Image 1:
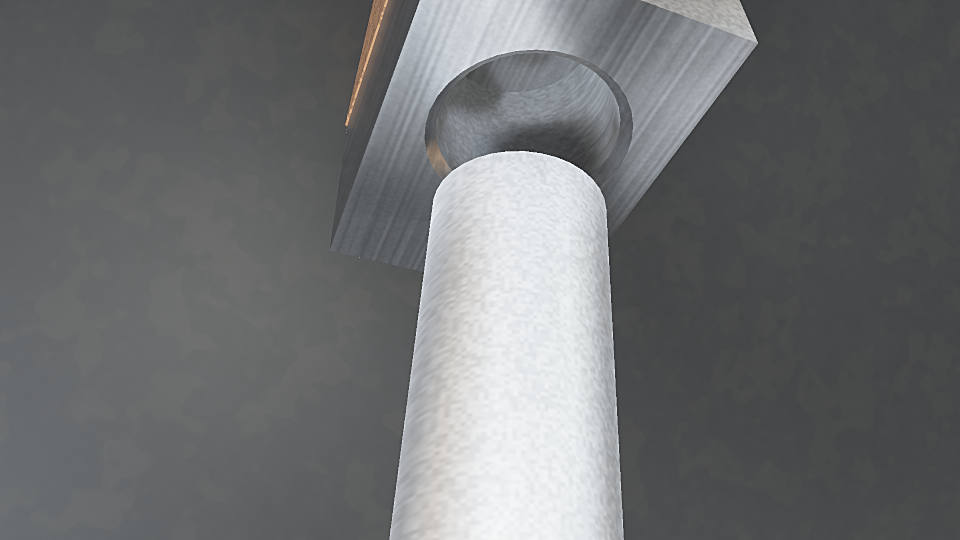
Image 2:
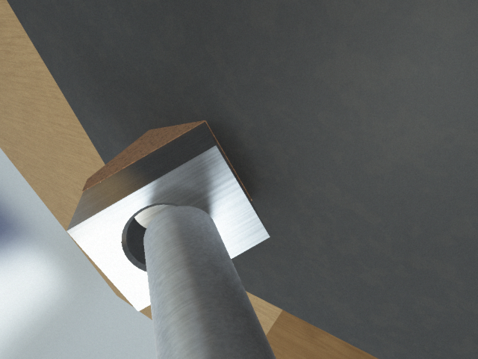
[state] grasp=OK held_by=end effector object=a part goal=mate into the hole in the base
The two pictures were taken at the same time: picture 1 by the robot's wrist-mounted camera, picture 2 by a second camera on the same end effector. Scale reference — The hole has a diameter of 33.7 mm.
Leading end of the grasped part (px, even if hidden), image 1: [519, 206]
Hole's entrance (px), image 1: [528, 139]
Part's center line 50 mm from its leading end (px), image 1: [509, 461]
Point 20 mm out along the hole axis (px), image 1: [535, 218]
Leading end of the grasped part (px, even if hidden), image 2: [180, 236]
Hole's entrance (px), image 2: [164, 239]
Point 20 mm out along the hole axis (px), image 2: [164, 265]
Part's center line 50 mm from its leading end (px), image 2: [203, 317]
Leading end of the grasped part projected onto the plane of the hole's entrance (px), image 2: [179, 227]
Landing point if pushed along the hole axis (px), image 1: [516, 176]

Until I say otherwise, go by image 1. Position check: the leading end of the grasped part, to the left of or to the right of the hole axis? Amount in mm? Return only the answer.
Left, 3 mm

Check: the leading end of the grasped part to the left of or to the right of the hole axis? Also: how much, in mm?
Left, 3 mm

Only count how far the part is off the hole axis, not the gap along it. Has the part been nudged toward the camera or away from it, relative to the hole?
Away from it

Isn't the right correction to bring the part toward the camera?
Yes

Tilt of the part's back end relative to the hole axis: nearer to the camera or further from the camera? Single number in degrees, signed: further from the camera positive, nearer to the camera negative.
2

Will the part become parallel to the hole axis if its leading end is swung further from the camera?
Yes

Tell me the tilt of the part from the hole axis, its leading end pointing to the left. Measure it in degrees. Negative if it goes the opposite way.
-5
